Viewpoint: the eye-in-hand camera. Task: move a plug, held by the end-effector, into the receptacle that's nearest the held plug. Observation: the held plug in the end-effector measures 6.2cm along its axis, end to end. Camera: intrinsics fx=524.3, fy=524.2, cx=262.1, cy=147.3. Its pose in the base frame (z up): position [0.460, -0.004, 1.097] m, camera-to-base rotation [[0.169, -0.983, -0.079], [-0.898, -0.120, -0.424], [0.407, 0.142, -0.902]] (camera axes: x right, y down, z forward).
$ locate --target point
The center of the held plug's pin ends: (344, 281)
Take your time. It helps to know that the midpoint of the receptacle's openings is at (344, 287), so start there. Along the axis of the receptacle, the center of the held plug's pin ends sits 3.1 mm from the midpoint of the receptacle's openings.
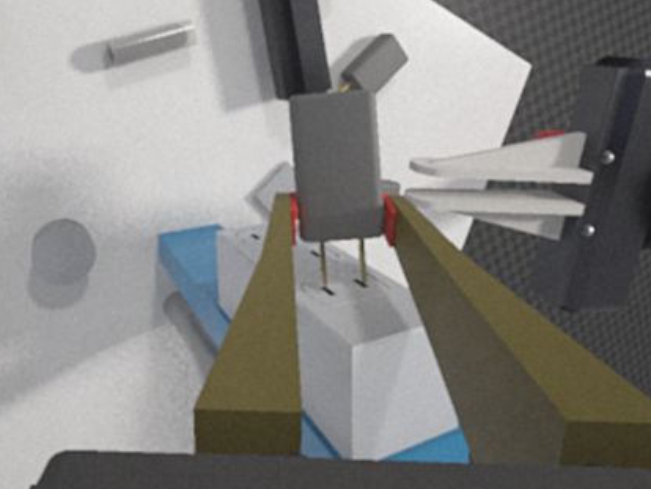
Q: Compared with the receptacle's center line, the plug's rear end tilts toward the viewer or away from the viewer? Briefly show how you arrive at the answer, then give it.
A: If it were straight, the plug would be seen about 66° from end-on
It's seen about 72° from end-on
Its rear end leans 72 - 66 = 6° away from the viewer, so its tip points toward the viewer
So: away
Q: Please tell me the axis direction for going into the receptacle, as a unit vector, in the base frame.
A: [-0.98, -0.22, 0.00]
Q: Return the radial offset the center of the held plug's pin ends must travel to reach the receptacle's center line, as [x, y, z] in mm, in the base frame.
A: [0.3, -1.5, -2.4]
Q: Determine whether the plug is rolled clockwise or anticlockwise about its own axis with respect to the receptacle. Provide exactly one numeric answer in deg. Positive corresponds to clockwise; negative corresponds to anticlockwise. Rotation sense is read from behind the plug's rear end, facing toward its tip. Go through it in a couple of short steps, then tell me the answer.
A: Across its tip, its midline runs from (322, 283) to (366, 280)
Matched to the receptacle, that would run from (325, 286) to (362, 277)
So it's rolled about 26° clockwise
So: 26
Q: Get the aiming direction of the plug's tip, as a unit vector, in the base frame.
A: [-0.97, -0.22, 0.12]
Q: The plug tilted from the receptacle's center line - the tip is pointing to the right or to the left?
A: right
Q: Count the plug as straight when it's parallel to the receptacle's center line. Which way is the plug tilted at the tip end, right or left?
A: Right
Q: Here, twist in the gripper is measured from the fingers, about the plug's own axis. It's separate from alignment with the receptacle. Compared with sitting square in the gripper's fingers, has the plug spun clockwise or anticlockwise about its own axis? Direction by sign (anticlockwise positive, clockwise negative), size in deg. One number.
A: -1
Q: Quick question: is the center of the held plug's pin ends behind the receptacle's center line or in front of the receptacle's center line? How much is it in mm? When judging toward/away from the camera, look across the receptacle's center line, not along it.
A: 2.8 mm in front
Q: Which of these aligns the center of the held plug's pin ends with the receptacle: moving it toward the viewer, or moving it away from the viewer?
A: away
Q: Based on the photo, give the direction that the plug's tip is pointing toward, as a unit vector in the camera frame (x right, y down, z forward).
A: [0.08, 0.99, 0.06]
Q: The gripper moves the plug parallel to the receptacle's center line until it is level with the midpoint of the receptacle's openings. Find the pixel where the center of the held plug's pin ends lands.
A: (344, 290)
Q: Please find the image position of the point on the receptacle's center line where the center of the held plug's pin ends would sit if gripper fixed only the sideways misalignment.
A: (344, 278)
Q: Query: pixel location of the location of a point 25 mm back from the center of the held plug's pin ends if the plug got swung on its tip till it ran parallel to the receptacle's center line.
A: (343, 208)
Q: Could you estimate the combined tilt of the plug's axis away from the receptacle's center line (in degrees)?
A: 7
